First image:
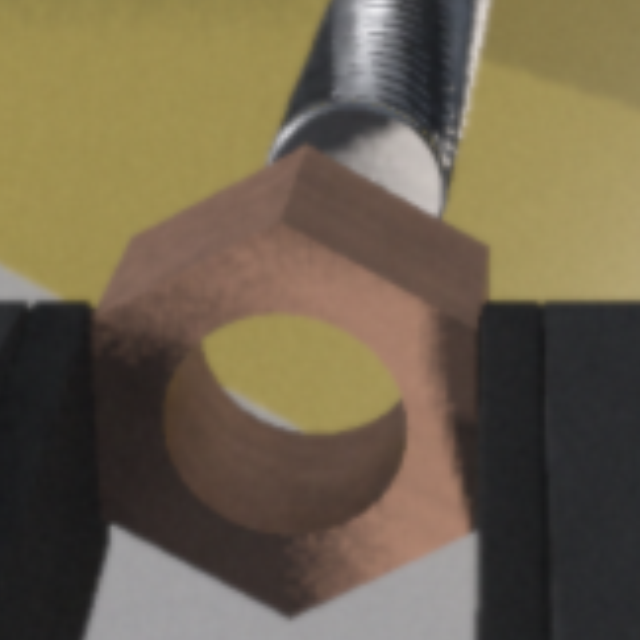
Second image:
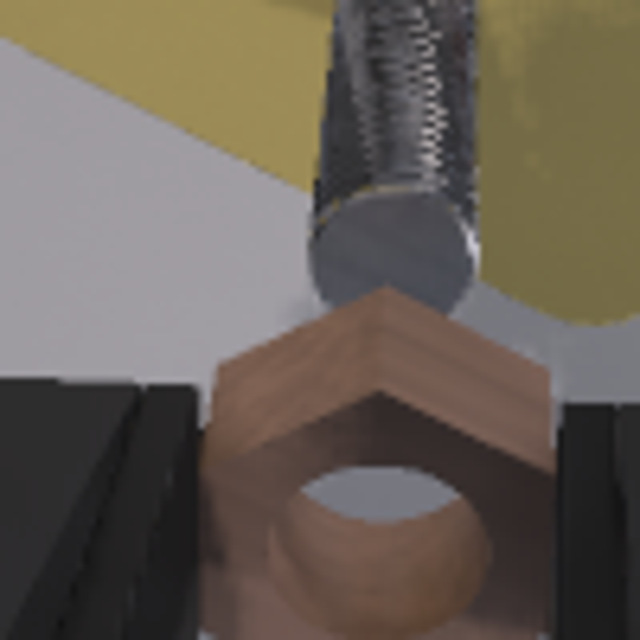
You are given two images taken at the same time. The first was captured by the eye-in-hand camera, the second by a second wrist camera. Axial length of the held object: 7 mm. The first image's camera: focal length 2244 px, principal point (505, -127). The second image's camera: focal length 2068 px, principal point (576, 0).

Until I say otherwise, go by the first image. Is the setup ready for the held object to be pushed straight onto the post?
Yes. It's lined up and straight, so slide it straight on.
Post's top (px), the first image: (354, 189)
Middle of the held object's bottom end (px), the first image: (312, 331)
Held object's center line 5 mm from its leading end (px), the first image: (293, 399)
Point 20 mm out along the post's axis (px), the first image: (282, 433)
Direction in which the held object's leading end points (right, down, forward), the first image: [0.05, -0.27, 0.96]
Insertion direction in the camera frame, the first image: [0.06, -0.27, 0.96]
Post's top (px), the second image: (392, 264)
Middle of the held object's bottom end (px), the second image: (383, 439)
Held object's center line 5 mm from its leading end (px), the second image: (378, 523)
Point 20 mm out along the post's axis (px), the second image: (376, 568)
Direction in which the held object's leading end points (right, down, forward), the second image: [-0.05, -0.44, 0.90]
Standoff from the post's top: 12.6 mm
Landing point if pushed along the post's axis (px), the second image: (392, 263)
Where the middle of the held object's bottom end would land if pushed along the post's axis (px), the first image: (354, 190)

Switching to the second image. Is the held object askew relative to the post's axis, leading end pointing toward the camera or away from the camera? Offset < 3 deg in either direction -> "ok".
ok
